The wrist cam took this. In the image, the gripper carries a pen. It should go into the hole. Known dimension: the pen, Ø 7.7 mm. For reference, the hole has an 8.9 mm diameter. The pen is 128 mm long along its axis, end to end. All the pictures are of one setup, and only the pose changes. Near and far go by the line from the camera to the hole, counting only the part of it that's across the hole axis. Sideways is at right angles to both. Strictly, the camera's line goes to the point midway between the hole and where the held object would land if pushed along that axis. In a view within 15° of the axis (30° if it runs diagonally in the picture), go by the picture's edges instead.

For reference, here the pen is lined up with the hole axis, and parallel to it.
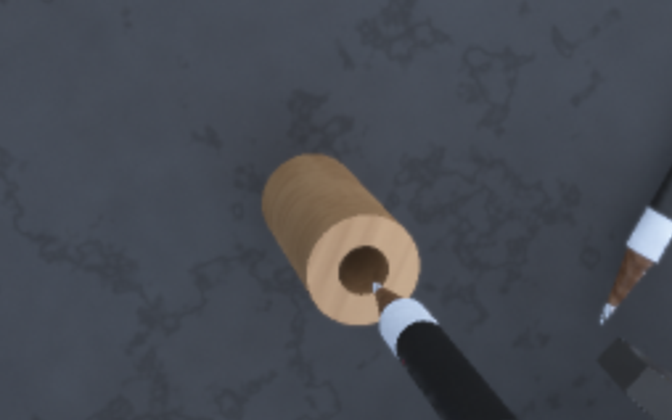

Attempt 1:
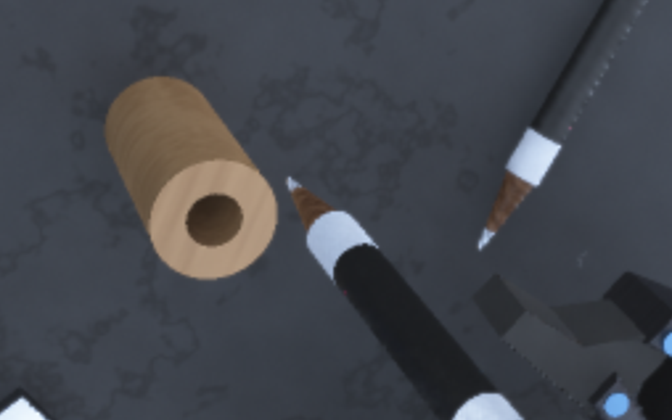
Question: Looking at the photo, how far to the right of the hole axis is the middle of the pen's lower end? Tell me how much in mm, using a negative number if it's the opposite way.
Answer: +11.7
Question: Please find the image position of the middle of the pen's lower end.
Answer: (288, 179)

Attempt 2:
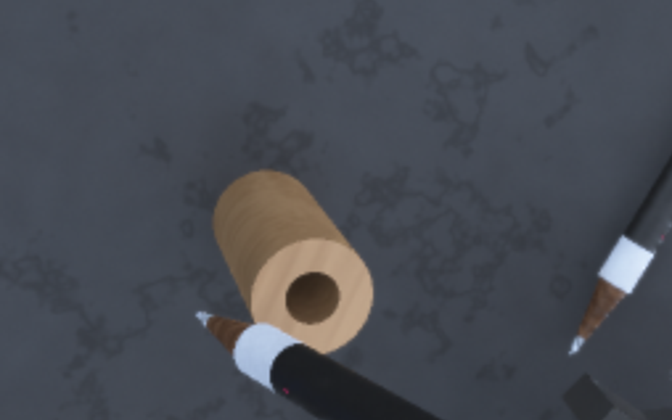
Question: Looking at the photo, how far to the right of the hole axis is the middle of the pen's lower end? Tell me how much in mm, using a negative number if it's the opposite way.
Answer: -16.8
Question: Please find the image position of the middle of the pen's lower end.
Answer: (198, 314)

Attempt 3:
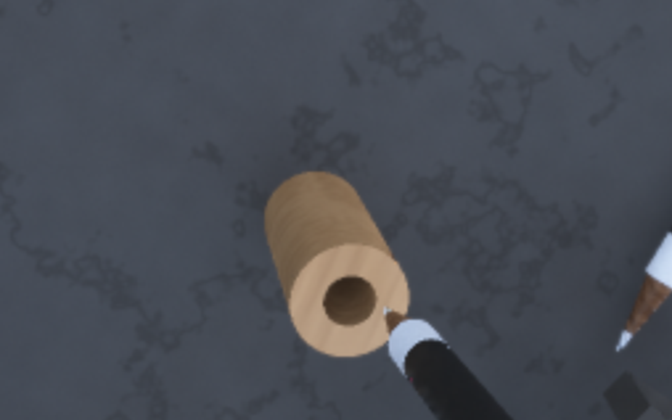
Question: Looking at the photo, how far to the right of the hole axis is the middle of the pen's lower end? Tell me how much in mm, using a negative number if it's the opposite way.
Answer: +4.7
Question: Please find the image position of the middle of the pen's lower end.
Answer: (385, 309)

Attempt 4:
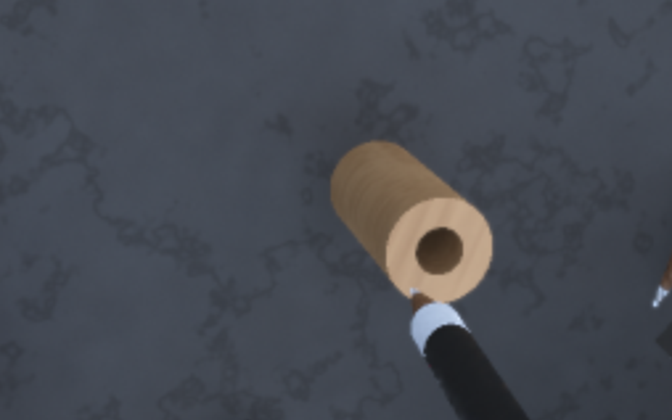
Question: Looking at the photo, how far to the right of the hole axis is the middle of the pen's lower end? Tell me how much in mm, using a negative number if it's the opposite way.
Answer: -8.4
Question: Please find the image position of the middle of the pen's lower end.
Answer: (412, 289)
